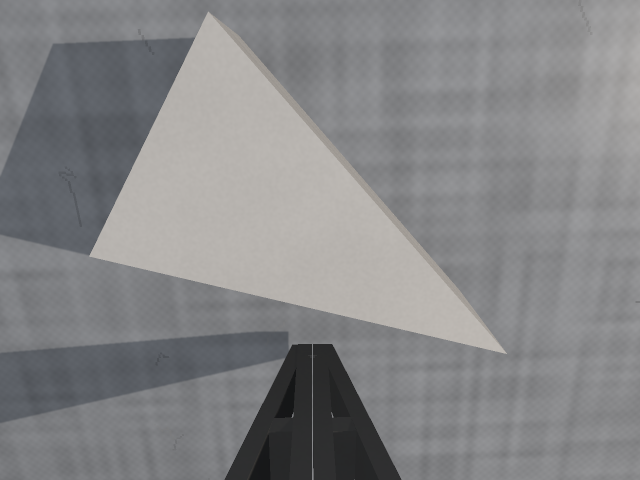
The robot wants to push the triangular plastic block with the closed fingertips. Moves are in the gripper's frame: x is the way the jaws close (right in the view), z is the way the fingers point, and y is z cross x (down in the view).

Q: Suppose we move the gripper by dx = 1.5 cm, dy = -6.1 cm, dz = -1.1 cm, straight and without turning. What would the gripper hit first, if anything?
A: The triangular plastic block

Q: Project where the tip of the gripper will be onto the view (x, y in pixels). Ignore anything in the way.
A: [398, 84]
